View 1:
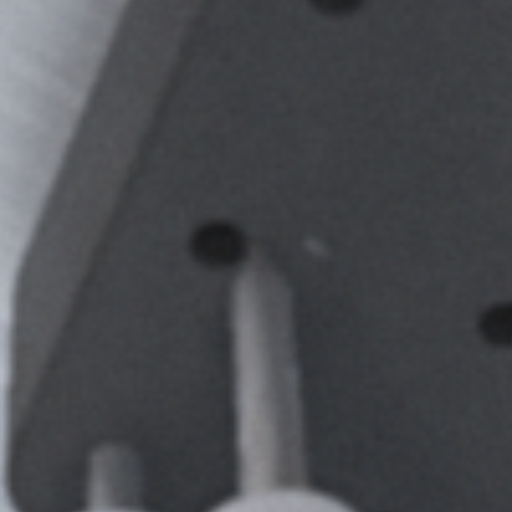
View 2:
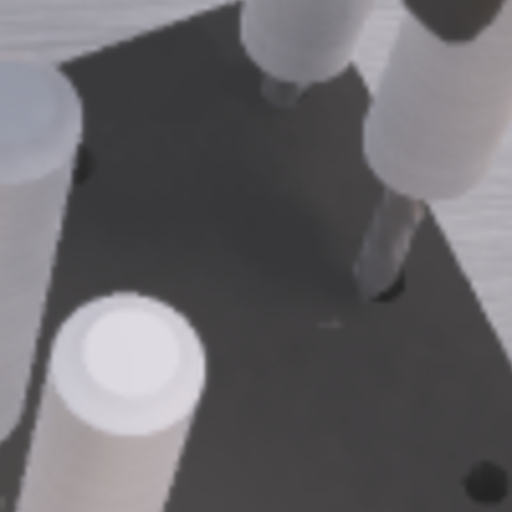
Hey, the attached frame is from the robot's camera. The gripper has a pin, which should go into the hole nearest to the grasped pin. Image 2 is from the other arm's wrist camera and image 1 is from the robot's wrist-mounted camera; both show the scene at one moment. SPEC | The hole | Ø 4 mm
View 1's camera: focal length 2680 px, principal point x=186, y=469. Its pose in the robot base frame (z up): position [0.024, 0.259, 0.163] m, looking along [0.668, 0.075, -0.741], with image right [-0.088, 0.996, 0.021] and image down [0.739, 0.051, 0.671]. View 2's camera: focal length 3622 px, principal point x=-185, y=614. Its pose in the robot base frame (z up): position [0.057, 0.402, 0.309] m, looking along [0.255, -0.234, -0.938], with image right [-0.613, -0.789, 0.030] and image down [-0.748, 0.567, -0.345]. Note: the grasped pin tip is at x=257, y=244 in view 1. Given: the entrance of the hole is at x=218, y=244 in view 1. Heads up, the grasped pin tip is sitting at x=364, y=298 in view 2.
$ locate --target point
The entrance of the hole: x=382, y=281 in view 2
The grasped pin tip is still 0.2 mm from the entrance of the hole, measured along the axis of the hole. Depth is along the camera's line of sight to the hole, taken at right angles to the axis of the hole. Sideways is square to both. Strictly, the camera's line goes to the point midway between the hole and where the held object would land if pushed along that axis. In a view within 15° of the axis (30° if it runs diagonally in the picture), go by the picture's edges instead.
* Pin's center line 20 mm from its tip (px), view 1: x=272, y=449
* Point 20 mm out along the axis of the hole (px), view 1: x=228, y=450
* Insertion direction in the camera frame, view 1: [-0.02, -0.67, 0.74]
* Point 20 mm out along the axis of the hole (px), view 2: x=426, y=175
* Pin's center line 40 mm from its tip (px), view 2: x=454, y=77
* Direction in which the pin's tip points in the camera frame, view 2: [-0.03, 0.34, 0.94]
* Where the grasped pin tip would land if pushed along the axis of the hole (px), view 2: x=363, y=299
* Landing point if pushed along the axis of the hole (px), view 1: x=257, y=242

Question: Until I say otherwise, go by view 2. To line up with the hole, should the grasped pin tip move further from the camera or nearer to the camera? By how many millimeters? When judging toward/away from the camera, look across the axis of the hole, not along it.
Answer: Further, 2.3 mm

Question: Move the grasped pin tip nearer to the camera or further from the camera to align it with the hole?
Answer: Further
